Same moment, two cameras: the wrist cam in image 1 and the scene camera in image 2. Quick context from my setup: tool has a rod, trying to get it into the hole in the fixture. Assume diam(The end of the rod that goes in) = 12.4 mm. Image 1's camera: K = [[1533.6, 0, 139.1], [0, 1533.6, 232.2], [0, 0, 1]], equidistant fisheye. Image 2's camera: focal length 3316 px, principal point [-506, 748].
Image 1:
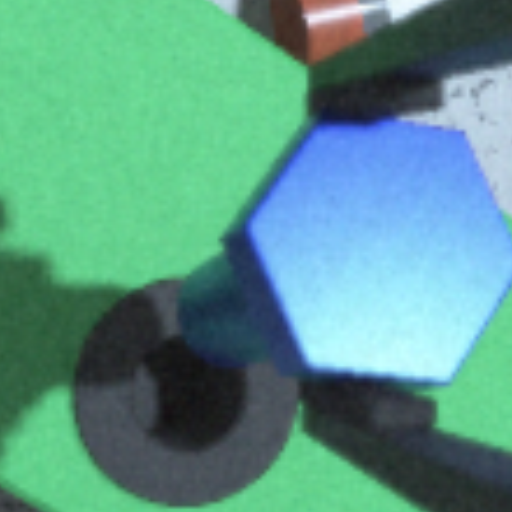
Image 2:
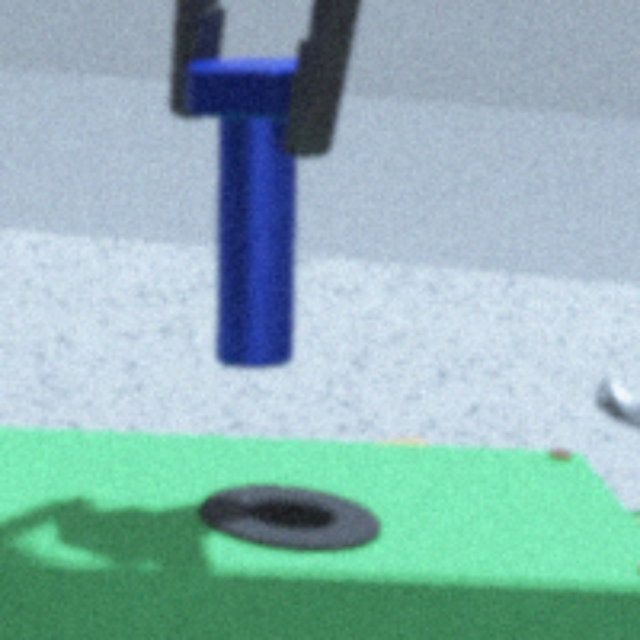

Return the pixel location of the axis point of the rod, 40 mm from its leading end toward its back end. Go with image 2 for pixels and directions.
[258, 108]
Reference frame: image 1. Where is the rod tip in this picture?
[230, 312]
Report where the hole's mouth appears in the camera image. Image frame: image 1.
[189, 393]
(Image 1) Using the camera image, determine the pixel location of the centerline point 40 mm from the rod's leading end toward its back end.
[358, 258]
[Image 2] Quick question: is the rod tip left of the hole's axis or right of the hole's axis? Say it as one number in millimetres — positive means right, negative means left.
-8.7
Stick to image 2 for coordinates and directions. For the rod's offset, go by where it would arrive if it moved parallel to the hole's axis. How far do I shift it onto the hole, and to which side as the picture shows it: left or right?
8.7 mm to the right
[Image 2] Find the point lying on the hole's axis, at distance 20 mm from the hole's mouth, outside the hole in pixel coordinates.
[307, 393]
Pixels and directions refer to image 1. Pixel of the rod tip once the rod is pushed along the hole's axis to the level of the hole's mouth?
[183, 301]
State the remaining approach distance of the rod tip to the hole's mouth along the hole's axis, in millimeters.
21.7 mm
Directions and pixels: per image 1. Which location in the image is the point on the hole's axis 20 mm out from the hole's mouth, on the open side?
[233, 412]
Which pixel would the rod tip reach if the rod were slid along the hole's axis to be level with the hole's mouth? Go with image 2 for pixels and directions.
[237, 492]
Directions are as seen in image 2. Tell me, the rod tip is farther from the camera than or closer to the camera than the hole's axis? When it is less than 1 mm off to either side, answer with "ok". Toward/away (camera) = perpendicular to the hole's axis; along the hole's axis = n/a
Farther
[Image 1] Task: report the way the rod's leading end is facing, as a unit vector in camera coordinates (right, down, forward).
[-0.21, 0.16, 0.96]
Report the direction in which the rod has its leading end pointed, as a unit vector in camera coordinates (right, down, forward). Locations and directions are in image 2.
[0.05, 0.96, 0.27]
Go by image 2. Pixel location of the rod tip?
[254, 363]
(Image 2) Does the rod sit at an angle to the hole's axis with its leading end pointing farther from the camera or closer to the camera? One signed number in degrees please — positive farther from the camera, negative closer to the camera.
-7.1
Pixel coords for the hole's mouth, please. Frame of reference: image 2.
[290, 513]
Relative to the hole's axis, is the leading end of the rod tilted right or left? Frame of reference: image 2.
Right
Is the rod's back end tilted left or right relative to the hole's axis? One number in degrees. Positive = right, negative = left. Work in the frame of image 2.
-6.7
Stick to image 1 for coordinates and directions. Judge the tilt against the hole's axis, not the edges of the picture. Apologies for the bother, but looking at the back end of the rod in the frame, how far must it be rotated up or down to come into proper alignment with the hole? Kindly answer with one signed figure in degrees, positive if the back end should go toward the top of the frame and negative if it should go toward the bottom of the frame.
-9.7°
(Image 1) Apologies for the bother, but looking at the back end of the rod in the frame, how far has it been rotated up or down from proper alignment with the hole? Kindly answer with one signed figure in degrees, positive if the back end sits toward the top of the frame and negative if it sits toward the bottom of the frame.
+9.7°
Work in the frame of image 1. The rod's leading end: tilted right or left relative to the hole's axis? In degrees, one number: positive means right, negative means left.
-0.4
